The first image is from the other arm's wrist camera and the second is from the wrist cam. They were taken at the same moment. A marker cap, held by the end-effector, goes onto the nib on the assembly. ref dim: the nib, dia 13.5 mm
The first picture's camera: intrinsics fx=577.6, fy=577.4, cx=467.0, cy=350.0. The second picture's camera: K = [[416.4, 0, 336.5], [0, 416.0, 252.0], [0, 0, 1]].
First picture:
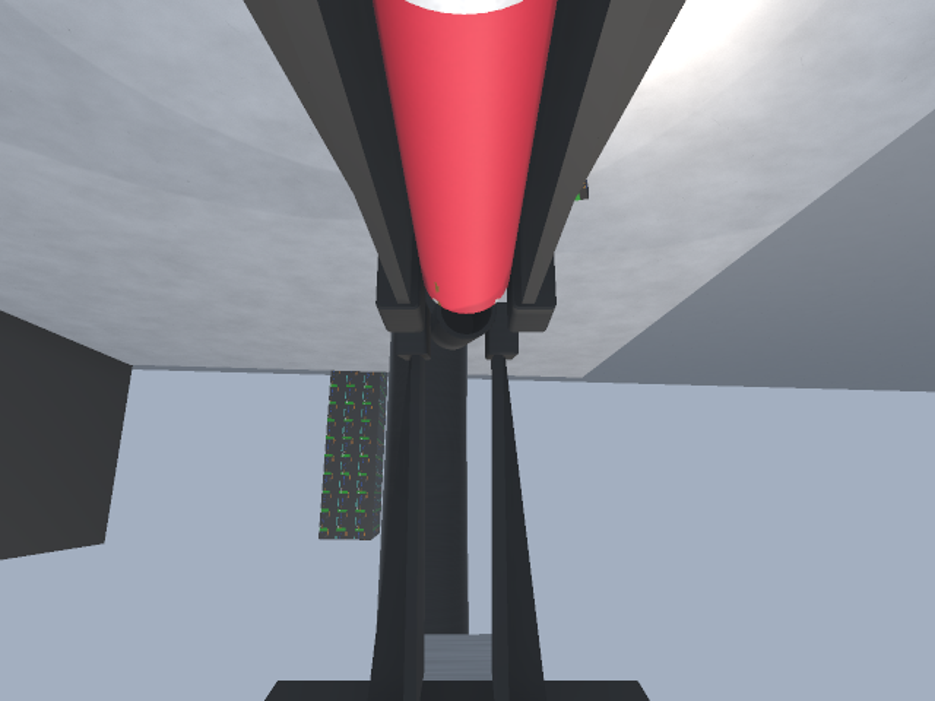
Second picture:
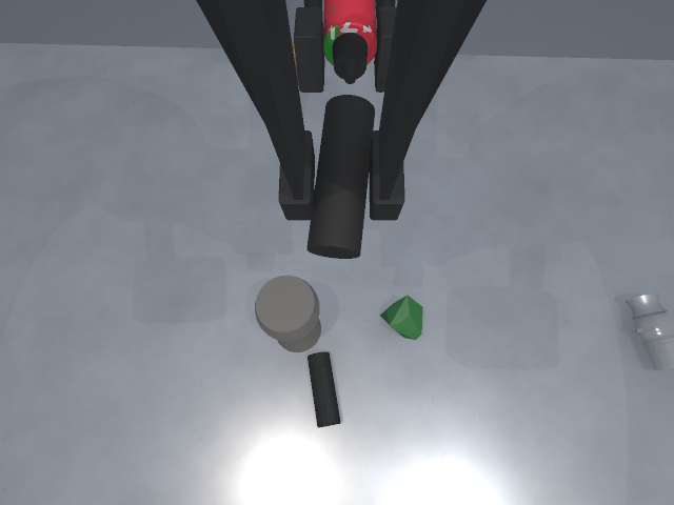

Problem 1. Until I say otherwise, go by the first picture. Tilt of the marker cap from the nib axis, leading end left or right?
Right
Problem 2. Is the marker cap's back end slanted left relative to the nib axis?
Yes
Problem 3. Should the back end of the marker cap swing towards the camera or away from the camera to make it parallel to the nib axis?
Towards
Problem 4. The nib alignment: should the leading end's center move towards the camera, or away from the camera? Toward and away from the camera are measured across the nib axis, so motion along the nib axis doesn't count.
Towards
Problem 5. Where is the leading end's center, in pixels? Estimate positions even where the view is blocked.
(466, 308)
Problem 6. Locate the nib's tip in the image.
(466, 299)
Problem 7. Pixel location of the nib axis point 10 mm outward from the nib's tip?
(466, 312)
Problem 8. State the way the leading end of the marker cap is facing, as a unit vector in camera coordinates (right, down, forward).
[0.11, -0.05, -0.99]
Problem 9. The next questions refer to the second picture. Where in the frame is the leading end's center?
(350, 108)
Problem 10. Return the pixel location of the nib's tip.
(350, 79)
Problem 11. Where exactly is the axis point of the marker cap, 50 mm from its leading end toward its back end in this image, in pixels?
(334, 244)
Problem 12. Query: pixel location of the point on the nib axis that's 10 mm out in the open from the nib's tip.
(350, 99)
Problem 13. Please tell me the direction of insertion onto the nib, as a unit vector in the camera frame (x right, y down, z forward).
[0.01, -0.90, 0.44]
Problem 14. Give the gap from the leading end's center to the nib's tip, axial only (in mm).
12.2 mm
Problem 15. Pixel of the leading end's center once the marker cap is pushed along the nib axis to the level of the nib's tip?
(350, 84)
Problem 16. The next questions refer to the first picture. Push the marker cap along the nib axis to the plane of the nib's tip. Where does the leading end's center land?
(466, 292)
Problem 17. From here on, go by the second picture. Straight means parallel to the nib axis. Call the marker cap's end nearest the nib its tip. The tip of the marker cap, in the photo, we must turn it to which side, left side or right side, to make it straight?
left
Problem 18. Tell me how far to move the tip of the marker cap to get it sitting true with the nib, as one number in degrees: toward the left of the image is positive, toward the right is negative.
6°
